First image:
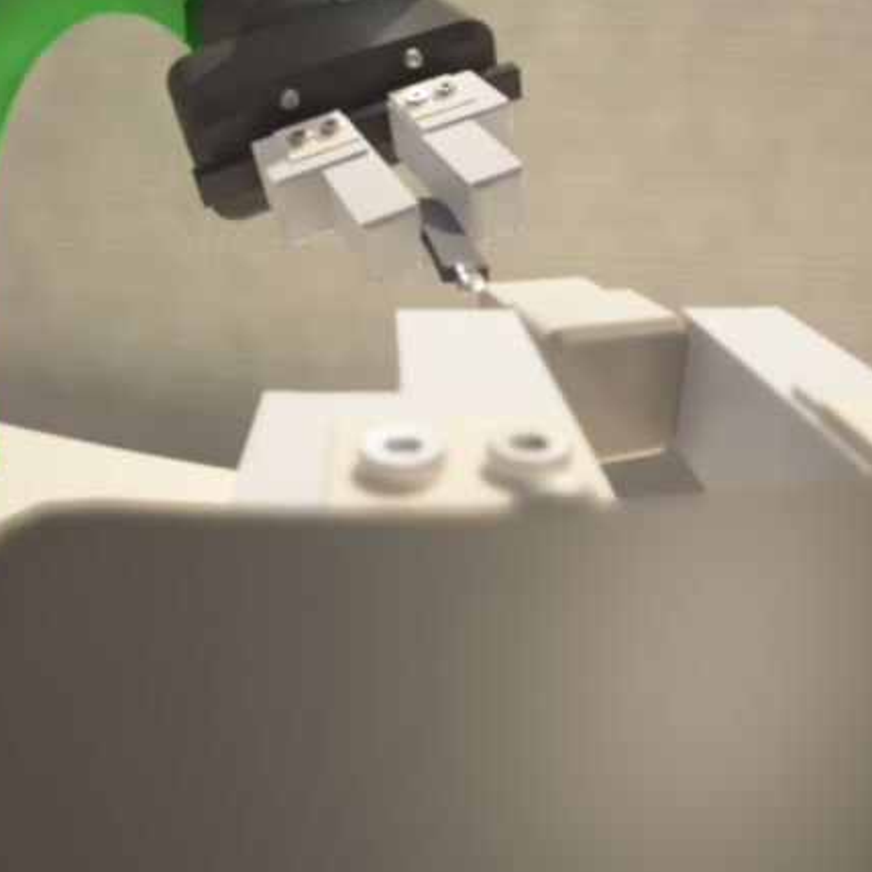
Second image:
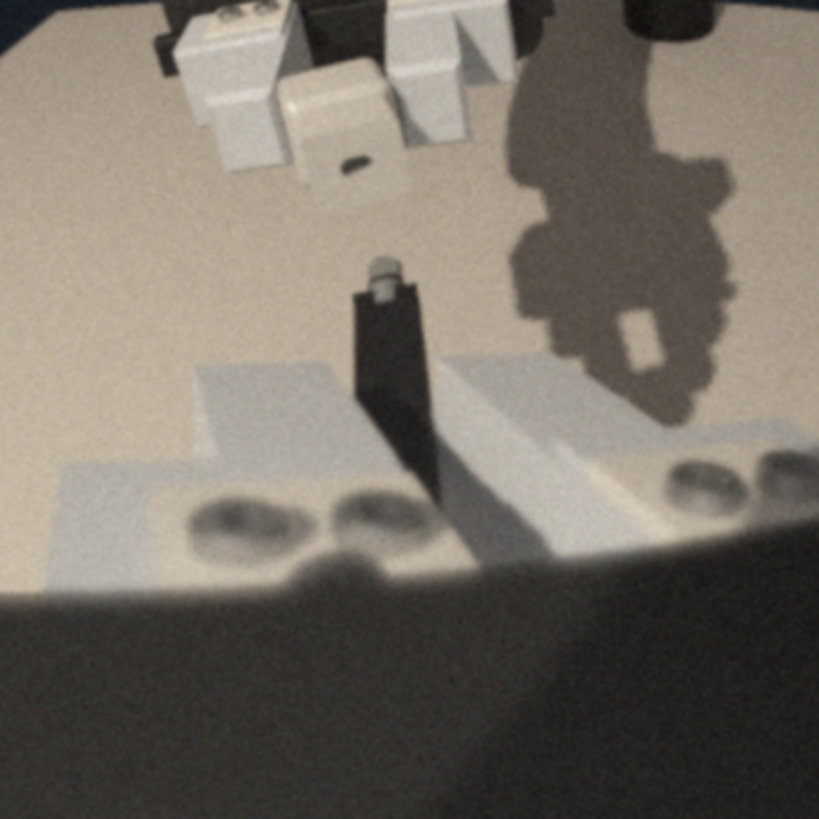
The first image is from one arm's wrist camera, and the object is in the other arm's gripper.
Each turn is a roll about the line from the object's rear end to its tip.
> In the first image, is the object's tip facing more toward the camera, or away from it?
Toward

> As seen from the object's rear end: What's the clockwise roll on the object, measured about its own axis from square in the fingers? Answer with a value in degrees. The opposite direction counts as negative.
-18

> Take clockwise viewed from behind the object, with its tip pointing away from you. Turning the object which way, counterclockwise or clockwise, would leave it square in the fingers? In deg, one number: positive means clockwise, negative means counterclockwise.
18

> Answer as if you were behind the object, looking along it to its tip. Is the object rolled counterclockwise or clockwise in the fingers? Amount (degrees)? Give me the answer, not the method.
Counterclockwise, 18°
